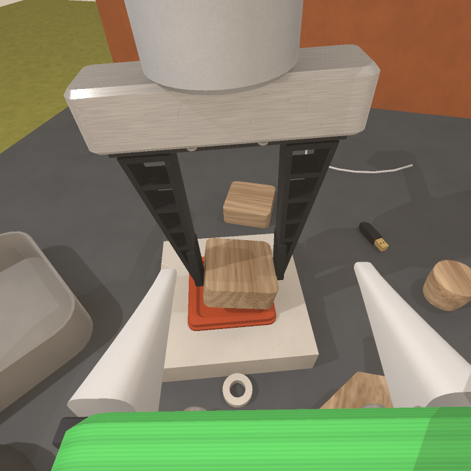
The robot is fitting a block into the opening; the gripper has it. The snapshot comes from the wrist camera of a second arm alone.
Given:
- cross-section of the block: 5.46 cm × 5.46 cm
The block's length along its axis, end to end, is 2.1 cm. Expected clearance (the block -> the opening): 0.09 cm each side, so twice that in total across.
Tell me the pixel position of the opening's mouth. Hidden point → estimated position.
[229, 285]

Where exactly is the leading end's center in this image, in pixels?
[236, 280]

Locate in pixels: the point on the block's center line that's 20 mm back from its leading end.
[240, 264]

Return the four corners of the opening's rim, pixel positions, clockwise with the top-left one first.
[196, 261], [258, 257], [267, 312], [196, 318]

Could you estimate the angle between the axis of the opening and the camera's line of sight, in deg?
33°

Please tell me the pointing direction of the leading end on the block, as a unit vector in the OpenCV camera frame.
[-0.15, 0.74, 0.66]

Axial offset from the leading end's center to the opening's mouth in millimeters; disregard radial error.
9.6 mm

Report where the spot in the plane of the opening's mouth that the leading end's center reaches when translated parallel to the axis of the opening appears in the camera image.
[236, 286]

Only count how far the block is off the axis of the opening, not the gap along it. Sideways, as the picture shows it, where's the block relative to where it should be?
Too far right

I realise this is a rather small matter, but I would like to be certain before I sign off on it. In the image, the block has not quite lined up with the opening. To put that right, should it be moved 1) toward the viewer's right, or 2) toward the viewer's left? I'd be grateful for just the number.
2

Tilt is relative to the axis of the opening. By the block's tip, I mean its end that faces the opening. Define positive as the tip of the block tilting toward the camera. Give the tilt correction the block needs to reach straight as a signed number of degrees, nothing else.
-5

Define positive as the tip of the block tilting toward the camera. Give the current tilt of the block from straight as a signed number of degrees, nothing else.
5

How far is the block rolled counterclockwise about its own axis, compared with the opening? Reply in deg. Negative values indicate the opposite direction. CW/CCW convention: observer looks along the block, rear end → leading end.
-2

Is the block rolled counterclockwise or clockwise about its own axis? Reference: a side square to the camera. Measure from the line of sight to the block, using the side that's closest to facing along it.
counterclockwise

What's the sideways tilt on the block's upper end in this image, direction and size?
Right, 10°

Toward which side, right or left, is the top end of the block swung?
right

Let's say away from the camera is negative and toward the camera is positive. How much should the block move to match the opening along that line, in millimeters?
-1.7 mm

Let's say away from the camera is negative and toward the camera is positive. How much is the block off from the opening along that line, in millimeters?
+1.7 mm
